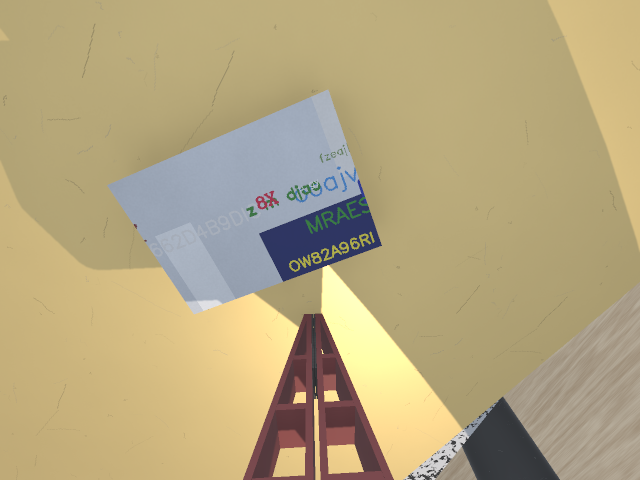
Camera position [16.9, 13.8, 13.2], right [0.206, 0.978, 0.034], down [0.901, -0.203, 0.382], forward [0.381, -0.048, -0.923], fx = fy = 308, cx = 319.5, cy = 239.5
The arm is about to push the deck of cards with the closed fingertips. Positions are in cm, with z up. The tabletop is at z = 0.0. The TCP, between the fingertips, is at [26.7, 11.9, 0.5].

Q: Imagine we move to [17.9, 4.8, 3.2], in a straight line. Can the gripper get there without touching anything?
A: No

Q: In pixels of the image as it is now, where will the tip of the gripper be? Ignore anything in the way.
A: [43, 206]

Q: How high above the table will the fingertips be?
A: 3.2 cm
